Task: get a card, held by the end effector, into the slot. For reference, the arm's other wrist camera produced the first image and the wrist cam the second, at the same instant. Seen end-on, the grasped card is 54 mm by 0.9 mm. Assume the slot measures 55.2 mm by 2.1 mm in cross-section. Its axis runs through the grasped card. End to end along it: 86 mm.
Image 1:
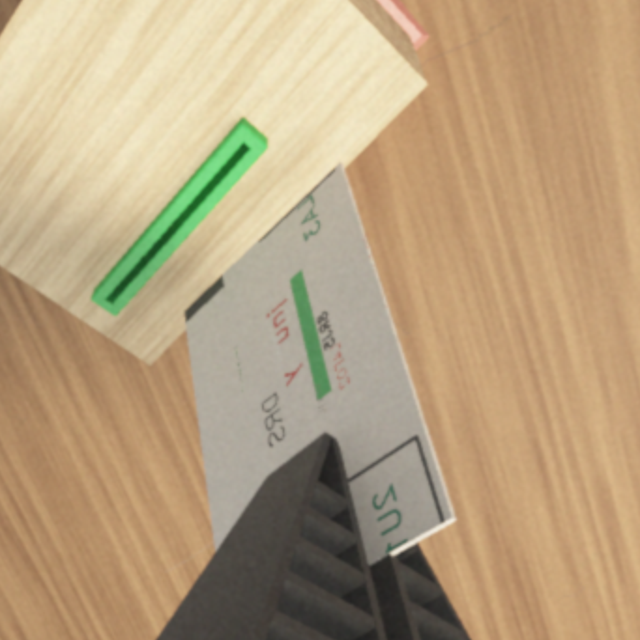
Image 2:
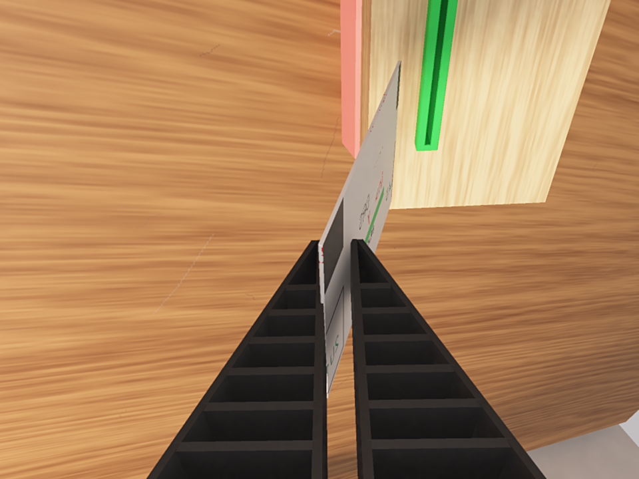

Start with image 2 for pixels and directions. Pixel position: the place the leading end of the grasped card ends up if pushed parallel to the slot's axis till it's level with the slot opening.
(391, 118)
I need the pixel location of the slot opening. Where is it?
(435, 76)
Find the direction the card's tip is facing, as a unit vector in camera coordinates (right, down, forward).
[0.28, -0.65, 0.71]
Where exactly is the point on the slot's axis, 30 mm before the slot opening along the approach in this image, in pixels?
(452, 130)
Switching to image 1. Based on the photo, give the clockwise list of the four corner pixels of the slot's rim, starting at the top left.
(242, 143), (249, 149), (112, 303), (105, 299)
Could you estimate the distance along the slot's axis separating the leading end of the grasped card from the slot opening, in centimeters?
1.06 cm
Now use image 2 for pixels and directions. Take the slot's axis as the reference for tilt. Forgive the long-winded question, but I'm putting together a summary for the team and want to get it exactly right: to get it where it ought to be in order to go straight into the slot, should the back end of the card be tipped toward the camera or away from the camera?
Away
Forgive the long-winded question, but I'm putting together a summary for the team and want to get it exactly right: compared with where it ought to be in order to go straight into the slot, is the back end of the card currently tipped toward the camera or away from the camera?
Toward
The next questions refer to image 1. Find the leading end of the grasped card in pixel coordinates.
(257, 242)
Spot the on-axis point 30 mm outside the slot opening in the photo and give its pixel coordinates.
(156, 295)
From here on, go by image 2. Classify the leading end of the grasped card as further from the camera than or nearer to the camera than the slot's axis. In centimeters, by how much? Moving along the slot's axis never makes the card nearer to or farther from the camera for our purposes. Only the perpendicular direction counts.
Further, 1.11 cm
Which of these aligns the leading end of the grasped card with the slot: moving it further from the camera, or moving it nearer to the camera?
Nearer
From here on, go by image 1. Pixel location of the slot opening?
(172, 229)
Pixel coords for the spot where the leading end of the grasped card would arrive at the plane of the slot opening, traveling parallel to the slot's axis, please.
(258, 221)
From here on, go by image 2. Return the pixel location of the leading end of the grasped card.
(394, 137)
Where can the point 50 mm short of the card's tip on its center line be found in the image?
(360, 232)
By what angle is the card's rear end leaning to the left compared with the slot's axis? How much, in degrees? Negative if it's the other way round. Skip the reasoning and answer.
16
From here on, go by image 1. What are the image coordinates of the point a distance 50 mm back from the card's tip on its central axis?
(294, 419)
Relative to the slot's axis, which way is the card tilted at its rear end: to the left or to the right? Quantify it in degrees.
Right, 13°
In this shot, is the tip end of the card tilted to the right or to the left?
It's tilted to the left.
